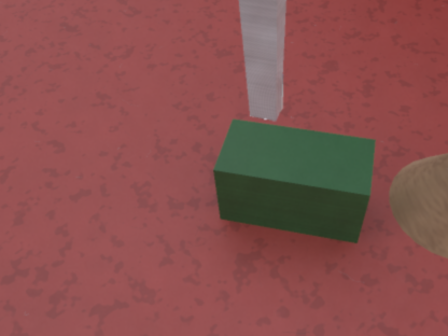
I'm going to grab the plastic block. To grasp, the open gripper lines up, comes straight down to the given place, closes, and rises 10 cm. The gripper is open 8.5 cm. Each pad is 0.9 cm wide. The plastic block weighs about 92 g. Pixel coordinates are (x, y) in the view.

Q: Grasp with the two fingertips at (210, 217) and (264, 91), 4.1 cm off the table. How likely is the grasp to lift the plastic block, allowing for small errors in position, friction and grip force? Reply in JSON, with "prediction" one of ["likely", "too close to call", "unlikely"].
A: {"prediction": "too close to call"}
